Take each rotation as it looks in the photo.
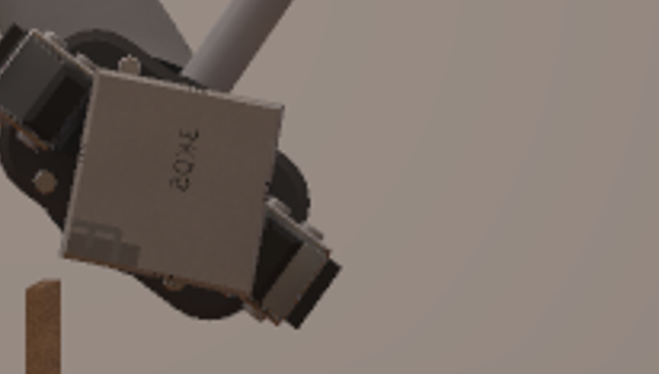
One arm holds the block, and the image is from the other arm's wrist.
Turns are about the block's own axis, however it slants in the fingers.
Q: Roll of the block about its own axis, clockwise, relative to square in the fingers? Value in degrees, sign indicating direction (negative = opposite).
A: -25
